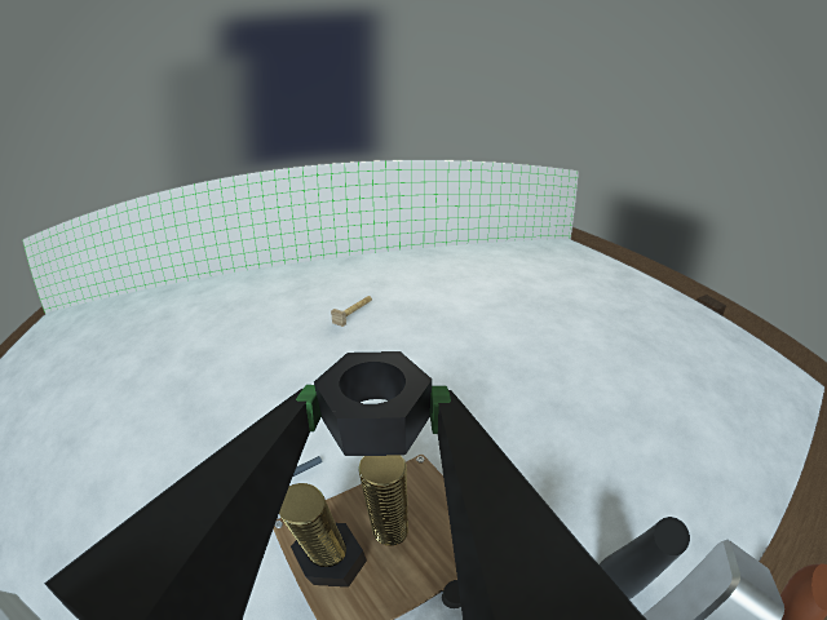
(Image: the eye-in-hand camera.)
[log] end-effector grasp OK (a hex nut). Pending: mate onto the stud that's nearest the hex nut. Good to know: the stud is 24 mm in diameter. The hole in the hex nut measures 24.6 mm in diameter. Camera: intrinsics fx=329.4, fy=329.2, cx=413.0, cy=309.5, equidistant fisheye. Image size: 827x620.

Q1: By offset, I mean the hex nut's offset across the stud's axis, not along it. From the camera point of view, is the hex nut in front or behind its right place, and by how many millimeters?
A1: In front, 3.0 mm
